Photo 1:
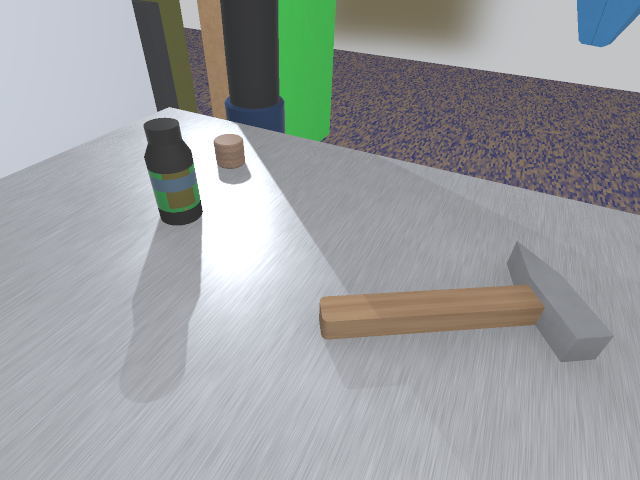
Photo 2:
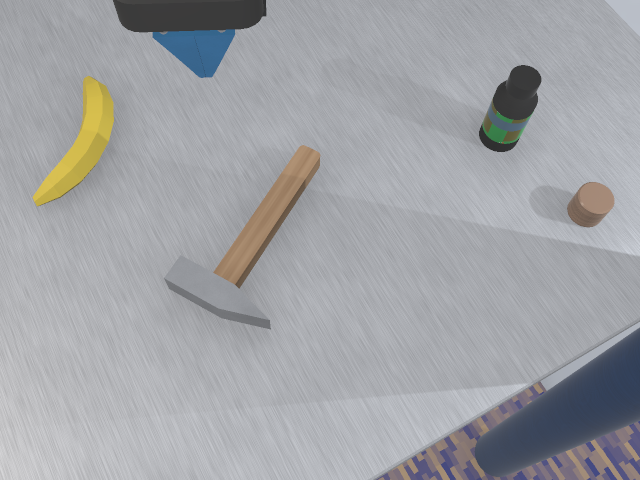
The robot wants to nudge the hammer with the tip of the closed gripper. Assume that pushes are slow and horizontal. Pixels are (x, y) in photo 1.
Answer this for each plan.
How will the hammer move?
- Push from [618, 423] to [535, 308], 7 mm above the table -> It slides along with almost no turn.
